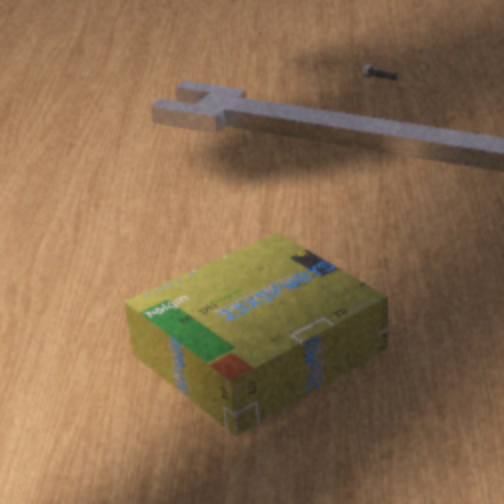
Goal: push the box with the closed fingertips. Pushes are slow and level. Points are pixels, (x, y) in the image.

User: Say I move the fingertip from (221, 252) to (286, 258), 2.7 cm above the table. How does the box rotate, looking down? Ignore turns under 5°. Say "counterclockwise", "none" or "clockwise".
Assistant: clockwise
